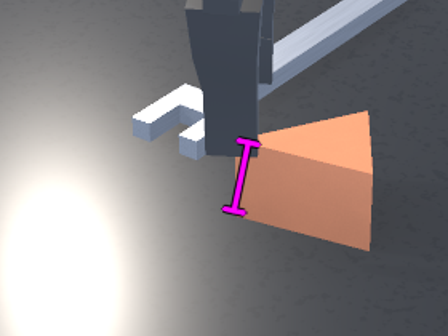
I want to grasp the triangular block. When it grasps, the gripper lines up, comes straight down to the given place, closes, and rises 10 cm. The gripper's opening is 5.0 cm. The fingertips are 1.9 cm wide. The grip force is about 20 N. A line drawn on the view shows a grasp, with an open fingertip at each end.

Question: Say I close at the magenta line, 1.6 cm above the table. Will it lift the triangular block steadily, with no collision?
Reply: Yes
